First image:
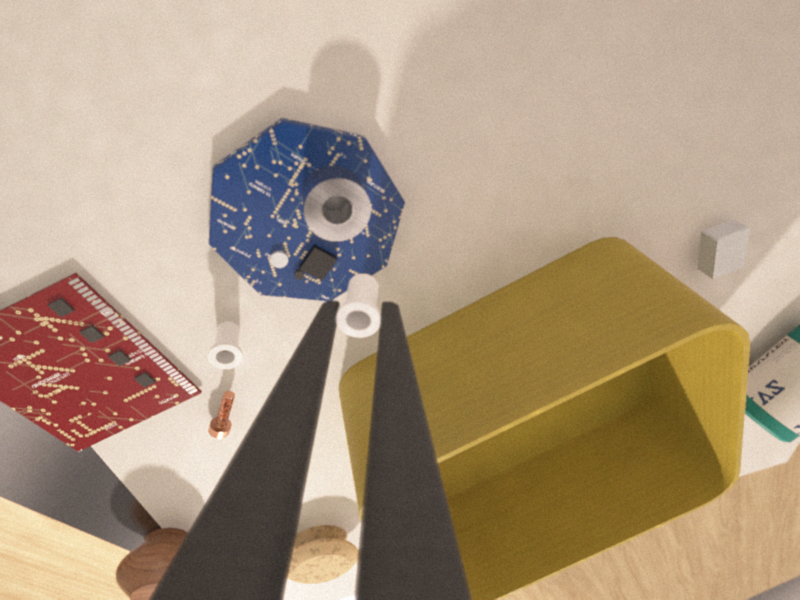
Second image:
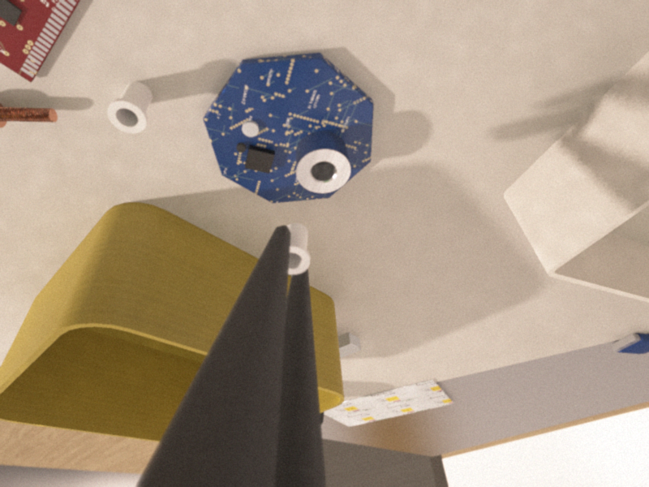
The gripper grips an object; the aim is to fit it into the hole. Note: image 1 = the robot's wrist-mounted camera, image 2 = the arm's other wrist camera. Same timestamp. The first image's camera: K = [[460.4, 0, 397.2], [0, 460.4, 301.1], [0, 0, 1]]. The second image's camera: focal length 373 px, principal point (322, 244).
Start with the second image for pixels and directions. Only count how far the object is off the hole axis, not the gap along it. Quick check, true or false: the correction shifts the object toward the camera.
True
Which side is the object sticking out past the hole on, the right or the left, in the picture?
left
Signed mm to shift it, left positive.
-12.2 mm
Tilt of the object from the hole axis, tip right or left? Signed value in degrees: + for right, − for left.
+5
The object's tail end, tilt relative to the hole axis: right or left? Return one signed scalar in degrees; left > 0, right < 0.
+5
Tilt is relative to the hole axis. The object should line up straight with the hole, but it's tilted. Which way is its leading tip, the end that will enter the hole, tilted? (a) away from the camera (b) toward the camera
a
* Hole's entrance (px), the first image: (337, 211)
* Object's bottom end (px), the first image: (363, 286)
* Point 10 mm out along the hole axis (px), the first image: (341, 224)
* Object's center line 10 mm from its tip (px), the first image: (360, 306)
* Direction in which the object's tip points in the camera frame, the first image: [0.02, -0.59, 0.81]
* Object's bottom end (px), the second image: (296, 233)
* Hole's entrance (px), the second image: (323, 172)
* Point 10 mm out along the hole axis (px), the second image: (325, 188)
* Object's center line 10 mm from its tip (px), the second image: (293, 249)
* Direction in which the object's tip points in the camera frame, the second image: [0.02, -0.59, 0.81]
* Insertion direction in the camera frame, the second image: [-0.07, -0.76, 0.65]
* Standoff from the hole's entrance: 24.7 mm
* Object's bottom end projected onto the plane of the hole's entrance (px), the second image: (294, 189)
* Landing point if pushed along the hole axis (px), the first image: (351, 247)
